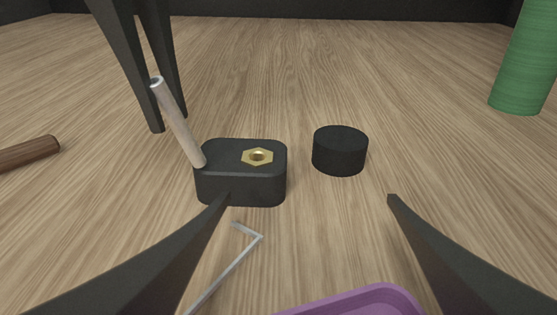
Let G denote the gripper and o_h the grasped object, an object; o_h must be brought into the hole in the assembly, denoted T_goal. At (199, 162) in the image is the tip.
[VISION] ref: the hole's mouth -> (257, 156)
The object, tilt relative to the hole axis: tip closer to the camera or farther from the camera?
Farther

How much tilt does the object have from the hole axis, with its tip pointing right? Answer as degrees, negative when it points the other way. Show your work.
Tip at (199, 162)
50 mm back along its center line: (157, 86)
If it were straight, that would be at (186, 69)
The difference has a component of 27.6 px left
At about 2.42 px/mm, that's 27.6 / 2.42 = 11.4 mm
Its rear end leans asin(11.4 / 50) = 13° that way, so its tip points right
Answer: 13

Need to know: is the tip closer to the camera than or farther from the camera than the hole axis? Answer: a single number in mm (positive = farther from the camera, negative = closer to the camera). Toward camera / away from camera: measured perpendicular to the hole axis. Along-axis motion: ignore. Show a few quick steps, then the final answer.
Tip at (199, 162), hole at (257, 156)
Gap along the axis ≈ 3.2 mm
Pushed straight in, it lands at (200, 167)
Its miss has a component of 7.1 px closer to the camera
Scale that way ≈ 0.99 px/mm
Offset = 7.1 / 0.99 = 7.2 mm
Answer: -7.2
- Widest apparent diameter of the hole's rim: 16 px
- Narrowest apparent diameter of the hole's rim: 8 px
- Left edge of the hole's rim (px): (249, 156)
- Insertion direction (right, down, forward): [-0.02, 0.84, 0.54]
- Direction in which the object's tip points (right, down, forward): [0.16, 0.64, 0.75]
